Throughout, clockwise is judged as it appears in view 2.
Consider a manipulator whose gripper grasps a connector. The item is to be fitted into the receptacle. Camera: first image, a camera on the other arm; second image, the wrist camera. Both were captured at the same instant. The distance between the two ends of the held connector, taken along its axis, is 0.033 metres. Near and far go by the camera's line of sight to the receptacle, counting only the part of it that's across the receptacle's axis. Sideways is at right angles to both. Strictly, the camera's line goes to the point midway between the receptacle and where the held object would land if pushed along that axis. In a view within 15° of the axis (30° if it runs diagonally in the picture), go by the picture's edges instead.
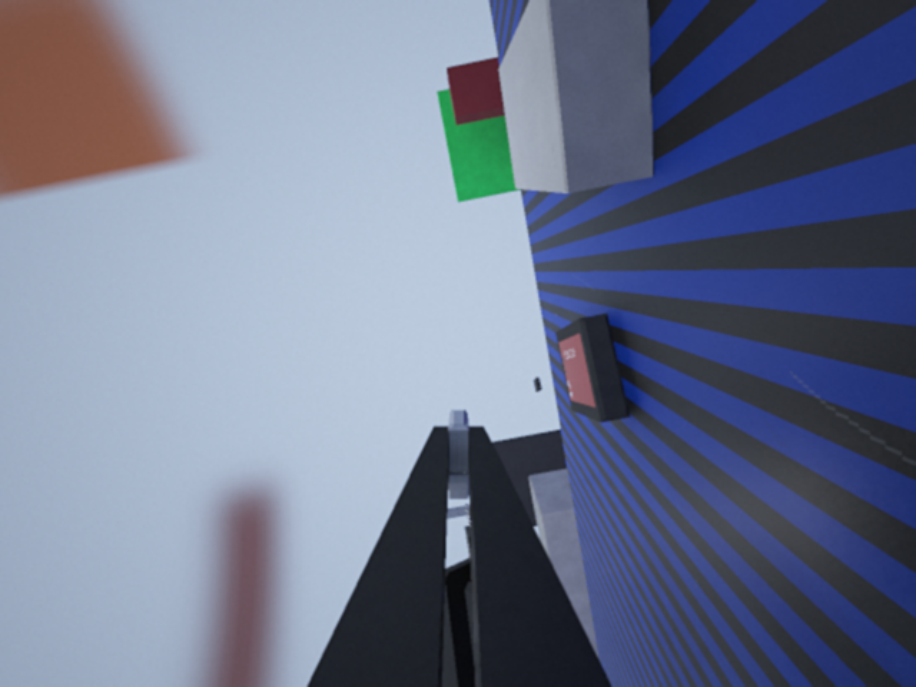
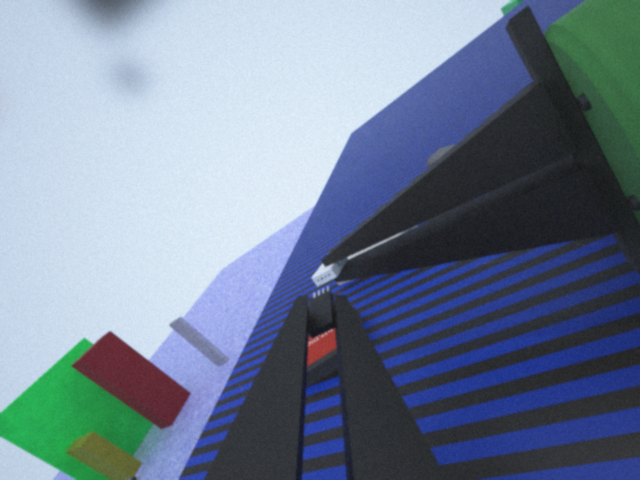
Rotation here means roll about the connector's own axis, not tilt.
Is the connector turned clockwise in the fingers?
No

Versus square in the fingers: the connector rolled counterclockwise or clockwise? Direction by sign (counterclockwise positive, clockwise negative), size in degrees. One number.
28
